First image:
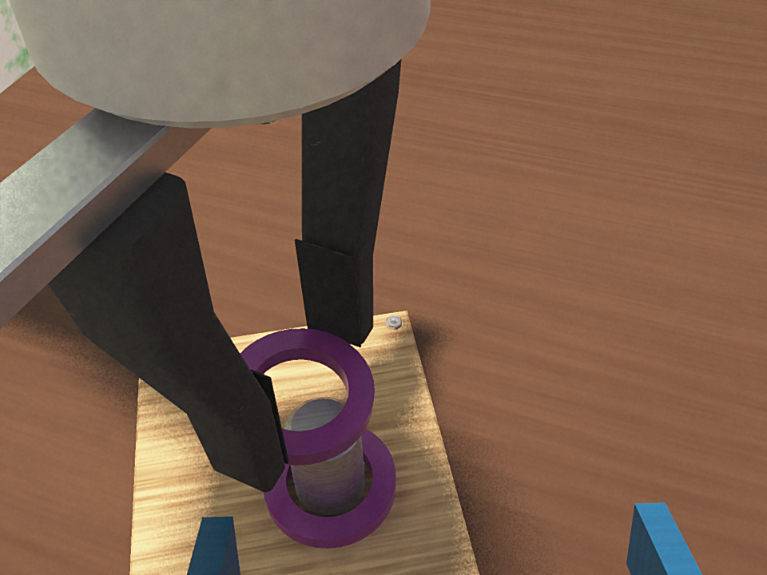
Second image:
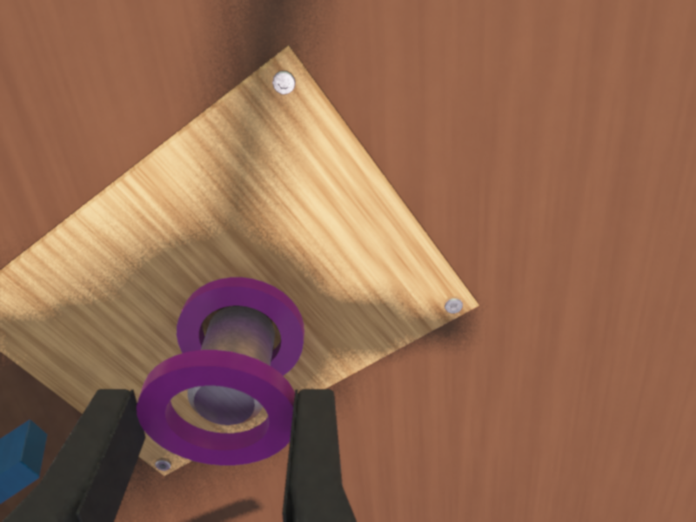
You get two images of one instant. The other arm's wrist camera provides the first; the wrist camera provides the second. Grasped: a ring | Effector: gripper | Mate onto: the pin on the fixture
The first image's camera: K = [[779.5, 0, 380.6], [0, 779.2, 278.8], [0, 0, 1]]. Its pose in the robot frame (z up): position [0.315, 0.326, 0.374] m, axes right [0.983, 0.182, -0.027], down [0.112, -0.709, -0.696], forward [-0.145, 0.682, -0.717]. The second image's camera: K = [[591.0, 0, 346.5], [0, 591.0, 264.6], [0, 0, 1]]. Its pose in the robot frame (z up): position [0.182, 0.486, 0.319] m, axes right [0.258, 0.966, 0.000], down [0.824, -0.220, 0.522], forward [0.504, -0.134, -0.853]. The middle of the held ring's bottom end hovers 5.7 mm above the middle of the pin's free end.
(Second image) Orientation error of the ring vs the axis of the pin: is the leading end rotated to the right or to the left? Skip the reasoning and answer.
Left
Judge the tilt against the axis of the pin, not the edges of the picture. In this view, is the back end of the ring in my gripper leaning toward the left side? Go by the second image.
No
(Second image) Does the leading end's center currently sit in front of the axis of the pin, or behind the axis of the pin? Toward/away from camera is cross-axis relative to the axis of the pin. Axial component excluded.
In front
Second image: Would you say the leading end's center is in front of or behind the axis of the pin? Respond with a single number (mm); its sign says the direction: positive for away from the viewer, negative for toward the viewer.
-6
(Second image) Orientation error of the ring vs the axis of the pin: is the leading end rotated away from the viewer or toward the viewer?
Toward
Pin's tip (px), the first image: [321, 423]
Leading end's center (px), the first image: [299, 399]
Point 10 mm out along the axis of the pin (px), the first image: [318, 400]
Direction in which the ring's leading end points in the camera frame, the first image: [-0.08, 0.66, 0.75]
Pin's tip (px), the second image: [224, 403]
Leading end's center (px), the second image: [221, 402]
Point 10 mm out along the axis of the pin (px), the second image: [216, 434]
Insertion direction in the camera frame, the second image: [0.00, -0.52, 0.85]
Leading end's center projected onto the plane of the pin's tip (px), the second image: [225, 385]
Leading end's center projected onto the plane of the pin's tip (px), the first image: [302, 412]
